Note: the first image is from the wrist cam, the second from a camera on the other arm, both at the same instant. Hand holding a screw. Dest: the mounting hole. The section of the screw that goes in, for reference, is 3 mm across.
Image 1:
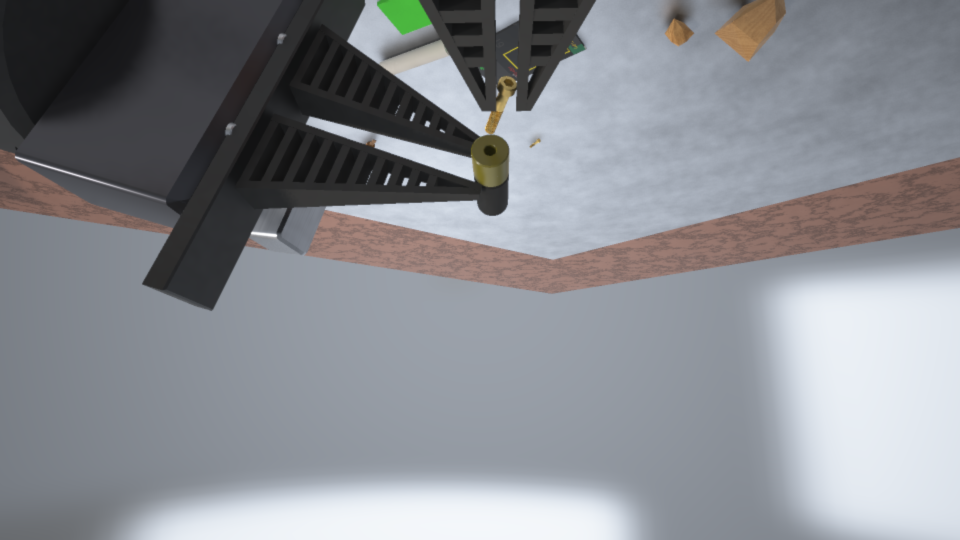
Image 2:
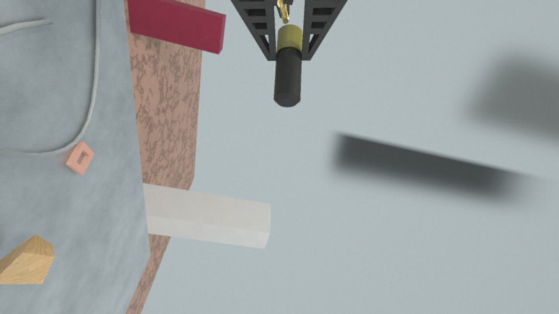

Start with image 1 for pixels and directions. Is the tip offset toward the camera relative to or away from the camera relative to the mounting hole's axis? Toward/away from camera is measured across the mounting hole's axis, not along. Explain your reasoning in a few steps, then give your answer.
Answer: Image 1: tip at [489, 130], mounting hole at [490, 150]
Image 2: tip at [285, 21], mounting hole at [290, 33]
Let g be the gap along the axis, d the offset away from image 1's camera, and s the offset to the right in image 1
s ≈ 0.2 mm
In image 1 it looks 5.3 mm out along the axis: 0.56 g + 0.83 d = 5.3
In image 2 it looks -2.3 mm across the axis (right is positive): -0.96 d - 0.27 s = -2.3
Solving: g = 6.0 mm, d = 2.3 mm
Answer: Away

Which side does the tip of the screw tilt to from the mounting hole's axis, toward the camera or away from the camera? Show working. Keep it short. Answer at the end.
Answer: Tip at [489, 130]
10 mm back along its center line: [500, 103]
If it were straight, that would be at [488, 105]
The difference has a component of 2.3 px away from the camera
At about 3.27 px/mm, that's 2.3 / 3.27 = 0.7 mm
Its tail end leans asin(0.7 / 10) = 4° that way, so its tip points toward the camera
Answer: Toward

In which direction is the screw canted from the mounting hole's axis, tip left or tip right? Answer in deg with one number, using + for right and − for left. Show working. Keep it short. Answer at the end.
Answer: Tip at [489, 130]
10 mm back along its center line: [500, 103]
If it were straight, that would be at [488, 105]
The difference has a component of 11.8 px right
At about 3.95 px/mm, that's 11.8 / 3.95 = 3.0 mm
Its tail end leans asin(3.0 / 10) = 17° that way, so its tip points left
Answer: -17
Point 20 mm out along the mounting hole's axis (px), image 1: [487, 102]
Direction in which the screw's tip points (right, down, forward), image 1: [-0.25, 0.37, 0.89]
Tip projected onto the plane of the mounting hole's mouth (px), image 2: [285, 32]
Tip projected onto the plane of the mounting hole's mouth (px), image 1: [490, 143]

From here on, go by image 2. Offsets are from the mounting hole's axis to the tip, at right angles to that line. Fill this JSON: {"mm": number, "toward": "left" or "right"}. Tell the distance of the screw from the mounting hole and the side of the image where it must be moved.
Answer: {"mm": 2.3, "toward": "right"}

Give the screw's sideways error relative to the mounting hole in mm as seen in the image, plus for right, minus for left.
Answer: -2.3 mm
